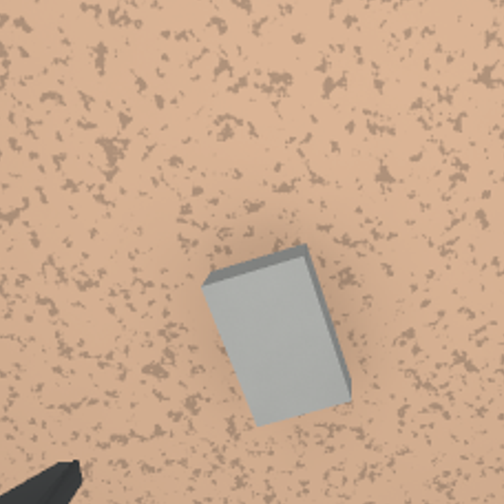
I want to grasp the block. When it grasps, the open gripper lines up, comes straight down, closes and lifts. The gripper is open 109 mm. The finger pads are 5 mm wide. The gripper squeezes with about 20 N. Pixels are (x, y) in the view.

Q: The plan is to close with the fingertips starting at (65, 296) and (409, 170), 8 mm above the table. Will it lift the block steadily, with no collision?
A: No
